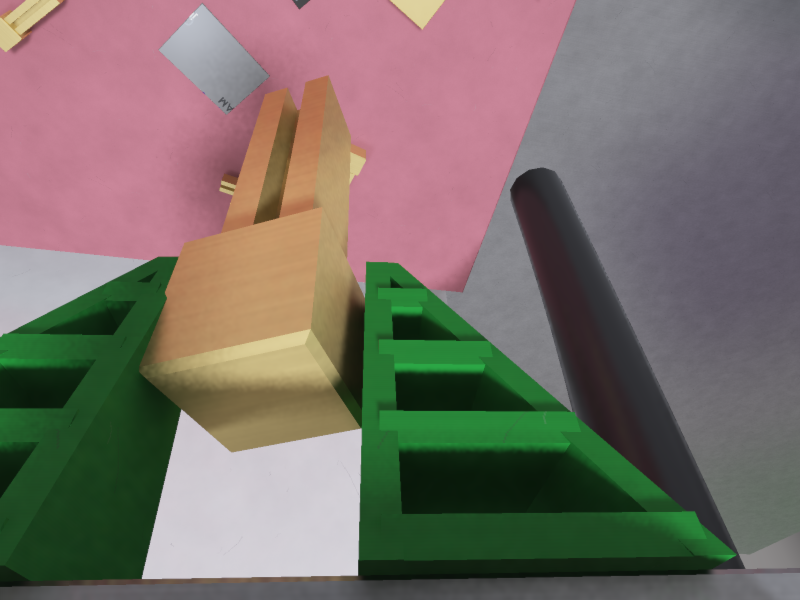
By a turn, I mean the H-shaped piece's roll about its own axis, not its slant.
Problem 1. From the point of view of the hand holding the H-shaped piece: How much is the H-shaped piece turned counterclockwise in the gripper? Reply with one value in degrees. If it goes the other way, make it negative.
19
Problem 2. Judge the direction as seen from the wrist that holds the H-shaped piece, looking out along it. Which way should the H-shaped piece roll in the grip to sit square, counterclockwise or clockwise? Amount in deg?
Clockwise, 19°
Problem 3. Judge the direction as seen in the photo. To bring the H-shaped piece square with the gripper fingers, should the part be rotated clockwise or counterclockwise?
Clockwise
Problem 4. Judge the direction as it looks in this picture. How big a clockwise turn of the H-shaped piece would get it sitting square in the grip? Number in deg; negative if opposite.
19
